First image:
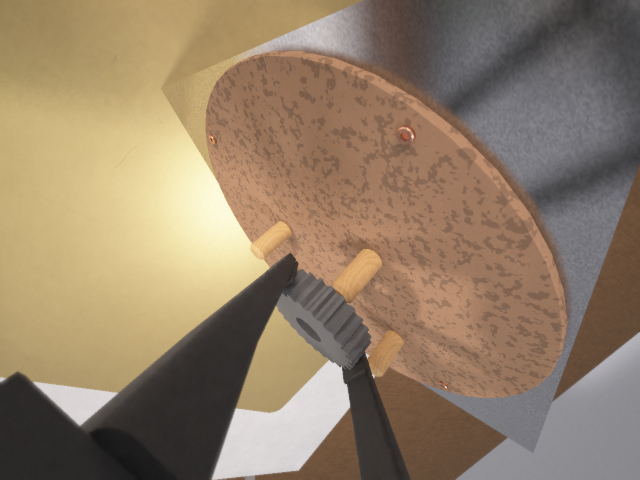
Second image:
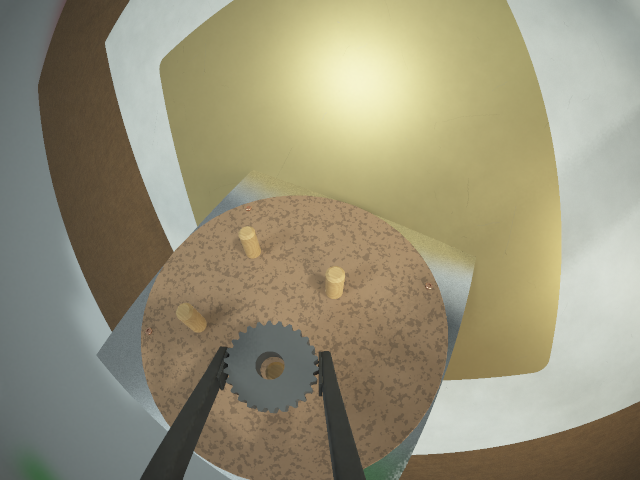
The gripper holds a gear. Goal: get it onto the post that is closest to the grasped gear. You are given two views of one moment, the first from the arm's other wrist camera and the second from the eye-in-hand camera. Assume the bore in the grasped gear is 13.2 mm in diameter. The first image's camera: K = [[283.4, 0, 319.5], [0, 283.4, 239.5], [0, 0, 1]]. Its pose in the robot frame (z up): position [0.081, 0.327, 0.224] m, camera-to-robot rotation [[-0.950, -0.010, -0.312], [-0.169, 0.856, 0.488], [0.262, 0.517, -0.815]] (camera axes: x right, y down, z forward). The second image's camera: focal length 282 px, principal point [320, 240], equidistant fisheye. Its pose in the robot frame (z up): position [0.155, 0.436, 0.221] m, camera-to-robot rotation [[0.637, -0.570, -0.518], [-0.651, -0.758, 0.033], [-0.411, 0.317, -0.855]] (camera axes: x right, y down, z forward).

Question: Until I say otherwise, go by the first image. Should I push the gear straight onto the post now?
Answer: Yes. It's lined up and straight, so slide it straight on.
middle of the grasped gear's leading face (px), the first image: [327, 307]
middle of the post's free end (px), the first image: [338, 296]
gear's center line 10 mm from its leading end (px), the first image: [311, 326]
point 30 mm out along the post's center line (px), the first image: [288, 352]
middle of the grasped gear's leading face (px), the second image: [274, 369]
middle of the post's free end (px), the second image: [275, 372]
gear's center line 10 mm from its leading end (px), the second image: [270, 366]
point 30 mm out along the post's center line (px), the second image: [264, 360]
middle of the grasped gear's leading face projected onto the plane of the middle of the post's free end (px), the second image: [276, 372]
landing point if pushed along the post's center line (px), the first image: [338, 295]
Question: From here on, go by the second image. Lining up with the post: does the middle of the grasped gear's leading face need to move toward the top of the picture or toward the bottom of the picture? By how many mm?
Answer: 0.0 mm
